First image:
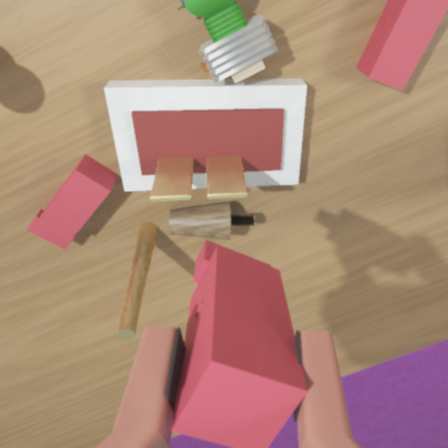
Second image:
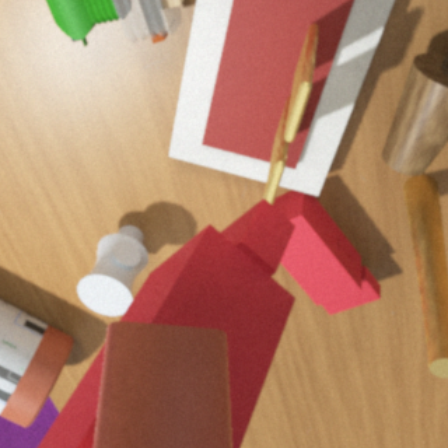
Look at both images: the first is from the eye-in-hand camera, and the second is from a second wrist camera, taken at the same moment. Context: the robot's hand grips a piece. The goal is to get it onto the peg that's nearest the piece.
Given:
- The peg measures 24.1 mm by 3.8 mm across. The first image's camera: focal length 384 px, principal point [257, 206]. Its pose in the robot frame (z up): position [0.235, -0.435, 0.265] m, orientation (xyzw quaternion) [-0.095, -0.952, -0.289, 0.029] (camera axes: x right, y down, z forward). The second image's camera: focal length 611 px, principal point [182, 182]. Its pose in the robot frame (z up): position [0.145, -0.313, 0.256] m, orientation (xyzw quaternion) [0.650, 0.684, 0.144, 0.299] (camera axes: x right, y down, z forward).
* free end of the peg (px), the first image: [227, 196]
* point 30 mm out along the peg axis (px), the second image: [289, 164]
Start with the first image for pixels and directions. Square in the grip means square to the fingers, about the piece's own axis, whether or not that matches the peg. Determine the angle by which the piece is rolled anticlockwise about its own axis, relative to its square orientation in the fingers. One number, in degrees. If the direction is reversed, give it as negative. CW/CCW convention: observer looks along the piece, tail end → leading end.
-25.0
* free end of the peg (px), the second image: [297, 114]
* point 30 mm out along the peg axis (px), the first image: [230, 226]
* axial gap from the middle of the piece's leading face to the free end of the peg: 0.068 m
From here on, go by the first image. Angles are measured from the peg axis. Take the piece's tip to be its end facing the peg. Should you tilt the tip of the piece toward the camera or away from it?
toward
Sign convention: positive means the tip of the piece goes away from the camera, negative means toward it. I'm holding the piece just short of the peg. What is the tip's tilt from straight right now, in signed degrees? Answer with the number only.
10.3
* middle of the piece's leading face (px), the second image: [241, 240]
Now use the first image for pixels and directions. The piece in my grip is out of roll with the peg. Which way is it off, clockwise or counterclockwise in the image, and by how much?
Clockwise, by 26.2°.
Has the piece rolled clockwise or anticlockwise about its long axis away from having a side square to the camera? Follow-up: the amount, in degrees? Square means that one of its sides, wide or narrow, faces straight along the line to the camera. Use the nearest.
26.4° clockwise
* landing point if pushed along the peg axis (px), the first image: [227, 183]
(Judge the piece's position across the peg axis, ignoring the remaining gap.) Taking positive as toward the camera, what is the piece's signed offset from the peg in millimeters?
+9 mm
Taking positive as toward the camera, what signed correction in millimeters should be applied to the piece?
-9 mm
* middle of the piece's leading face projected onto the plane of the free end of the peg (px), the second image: [270, 107]
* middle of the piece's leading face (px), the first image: [234, 262]
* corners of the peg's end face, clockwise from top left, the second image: [303, 86], [308, 87], [291, 141], [285, 139]
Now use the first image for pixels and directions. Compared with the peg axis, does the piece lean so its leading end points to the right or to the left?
right
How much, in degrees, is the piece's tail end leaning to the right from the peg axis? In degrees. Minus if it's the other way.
-1.8
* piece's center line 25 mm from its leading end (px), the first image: [235, 297]
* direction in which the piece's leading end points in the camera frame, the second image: [0.39, -0.56, 0.73]
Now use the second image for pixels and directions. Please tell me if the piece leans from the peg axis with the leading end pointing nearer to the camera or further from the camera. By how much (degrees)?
1.3° nearer
